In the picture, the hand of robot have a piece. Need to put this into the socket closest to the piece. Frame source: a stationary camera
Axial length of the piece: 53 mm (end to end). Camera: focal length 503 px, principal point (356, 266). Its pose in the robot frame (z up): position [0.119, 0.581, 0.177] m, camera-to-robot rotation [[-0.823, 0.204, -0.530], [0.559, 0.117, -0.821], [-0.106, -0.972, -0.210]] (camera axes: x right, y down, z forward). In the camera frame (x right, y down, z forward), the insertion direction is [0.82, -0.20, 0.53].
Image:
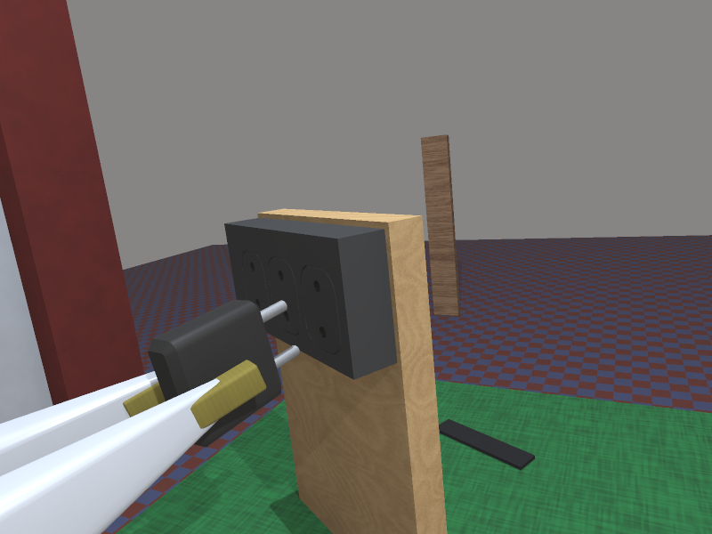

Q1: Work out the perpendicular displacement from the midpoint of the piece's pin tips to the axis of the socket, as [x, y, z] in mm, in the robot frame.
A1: [0.0, 3.3, 4.9]
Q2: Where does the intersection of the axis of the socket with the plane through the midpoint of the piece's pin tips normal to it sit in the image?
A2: (292, 317)
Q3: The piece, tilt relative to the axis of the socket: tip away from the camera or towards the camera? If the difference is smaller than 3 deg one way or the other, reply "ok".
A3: away
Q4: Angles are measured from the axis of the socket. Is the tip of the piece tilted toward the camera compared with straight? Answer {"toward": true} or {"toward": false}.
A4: {"toward": false}
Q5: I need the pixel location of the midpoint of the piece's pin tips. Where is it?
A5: (290, 327)
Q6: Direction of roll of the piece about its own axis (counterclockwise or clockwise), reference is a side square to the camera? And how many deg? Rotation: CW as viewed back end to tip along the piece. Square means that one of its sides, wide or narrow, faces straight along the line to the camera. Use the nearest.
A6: 23.6 deg clockwise
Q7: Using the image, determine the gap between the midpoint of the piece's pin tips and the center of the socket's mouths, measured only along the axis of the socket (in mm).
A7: 12.1
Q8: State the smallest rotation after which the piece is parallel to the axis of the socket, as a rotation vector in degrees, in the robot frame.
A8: [0, -6, -17]
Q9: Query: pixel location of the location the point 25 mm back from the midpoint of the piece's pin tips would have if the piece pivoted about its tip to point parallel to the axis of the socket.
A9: (229, 346)
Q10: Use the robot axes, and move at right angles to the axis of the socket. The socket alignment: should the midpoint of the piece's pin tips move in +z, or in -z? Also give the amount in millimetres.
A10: 4.9 mm +z
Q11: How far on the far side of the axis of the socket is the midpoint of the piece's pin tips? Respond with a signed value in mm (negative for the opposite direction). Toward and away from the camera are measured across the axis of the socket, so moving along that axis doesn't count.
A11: 4.7
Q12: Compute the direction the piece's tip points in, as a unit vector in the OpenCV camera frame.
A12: [0.61, -0.33, 0.72]
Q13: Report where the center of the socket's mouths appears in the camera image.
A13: (319, 309)
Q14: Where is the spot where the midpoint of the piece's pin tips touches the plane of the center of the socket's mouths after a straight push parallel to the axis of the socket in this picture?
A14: (317, 319)
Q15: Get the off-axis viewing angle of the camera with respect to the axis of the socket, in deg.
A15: 63.2
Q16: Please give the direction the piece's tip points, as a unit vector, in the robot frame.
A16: [-0.95, -0.29, 0.11]
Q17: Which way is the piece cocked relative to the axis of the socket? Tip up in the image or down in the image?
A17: up
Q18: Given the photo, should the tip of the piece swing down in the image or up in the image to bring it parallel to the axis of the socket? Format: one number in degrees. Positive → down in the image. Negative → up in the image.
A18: 11.3
